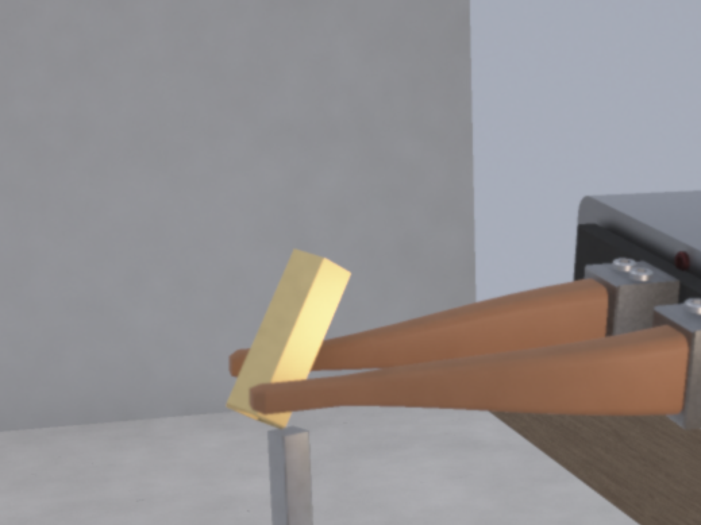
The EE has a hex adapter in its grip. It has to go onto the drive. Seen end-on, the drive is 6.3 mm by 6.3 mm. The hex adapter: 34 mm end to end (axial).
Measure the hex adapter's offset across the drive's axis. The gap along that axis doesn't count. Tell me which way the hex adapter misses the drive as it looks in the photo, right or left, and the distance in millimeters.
Left, 6.5 millimeters

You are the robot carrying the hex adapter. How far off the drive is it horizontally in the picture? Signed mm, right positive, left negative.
-6.5 mm

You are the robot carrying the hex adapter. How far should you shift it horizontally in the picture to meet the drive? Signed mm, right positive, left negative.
+6.5 mm

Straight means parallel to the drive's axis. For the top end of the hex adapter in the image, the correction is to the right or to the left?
left

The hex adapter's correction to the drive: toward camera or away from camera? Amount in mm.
Away from camera, 3.8 mm.

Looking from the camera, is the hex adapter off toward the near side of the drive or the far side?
Near side

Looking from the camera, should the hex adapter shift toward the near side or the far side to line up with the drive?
Far side

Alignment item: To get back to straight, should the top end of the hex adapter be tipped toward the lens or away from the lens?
The top end should be tipped 18° toward the lens.
